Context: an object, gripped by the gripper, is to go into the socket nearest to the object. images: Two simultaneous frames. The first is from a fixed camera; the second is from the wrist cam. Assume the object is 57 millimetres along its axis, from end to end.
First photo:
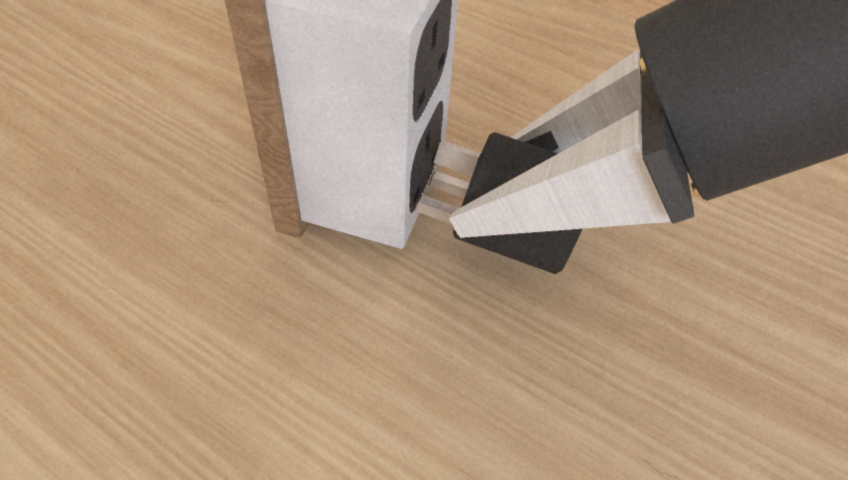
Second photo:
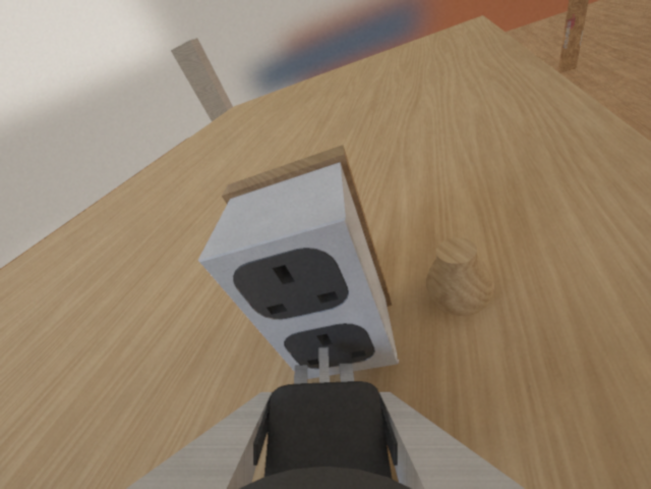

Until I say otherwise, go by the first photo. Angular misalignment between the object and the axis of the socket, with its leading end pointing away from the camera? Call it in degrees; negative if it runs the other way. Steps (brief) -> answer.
If it were straight, the object would be seen about 80° from end-on
It's seen about 85° from end-on
Its tail end leans 85 - 80 = 5° farther from the camera, so its leading end points closer to the camera
Final answer: -5
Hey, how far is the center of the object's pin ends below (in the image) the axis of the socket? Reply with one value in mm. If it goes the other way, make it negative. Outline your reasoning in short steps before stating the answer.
Leading end at (431, 168), socket at (426, 157)
Gap along the axis ≈ 3.1 mm
Pushed straight in, it lands at (423, 166)
Its miss has a component of 9.7 px down in the image
Scale that way ≈ 2.67 px/mm
Offset = 9.7 / 2.67 = 3.6 mm
Final answer: 3.6
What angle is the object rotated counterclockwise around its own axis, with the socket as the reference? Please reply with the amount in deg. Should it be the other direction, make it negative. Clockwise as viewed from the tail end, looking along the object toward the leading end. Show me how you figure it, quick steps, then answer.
Across its leading end, its midline runs from (423, 194) to (439, 141)
Matched to the socket, that would run from (426, 188) to (436, 146)
So it's rolled about 19° clockwise
Final answer: -19
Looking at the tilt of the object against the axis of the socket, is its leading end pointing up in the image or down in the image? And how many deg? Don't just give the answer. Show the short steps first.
Leading end at (431, 168)
20 mm back along its center line: (481, 186)
If it were straight, that would be at (482, 181)
The difference has a component of 4.6 px down in the image
At about 2.71 px/mm, that's 4.6 / 2.71 = 1.7 mm
Its tail end leans asin(1.7 / 20) = 5° that way, so its leading end points up in the image
Final answer: up, 5°
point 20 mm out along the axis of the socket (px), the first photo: (477, 170)
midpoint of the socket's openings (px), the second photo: (330, 348)
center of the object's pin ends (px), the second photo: (323, 357)
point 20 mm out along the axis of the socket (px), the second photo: (330, 392)
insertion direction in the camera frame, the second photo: [0.00, -0.63, 0.78]
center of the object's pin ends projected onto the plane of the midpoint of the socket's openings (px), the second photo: (323, 351)
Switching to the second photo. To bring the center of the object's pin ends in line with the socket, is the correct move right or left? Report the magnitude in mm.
right, 3.2 mm
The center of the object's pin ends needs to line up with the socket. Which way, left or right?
right
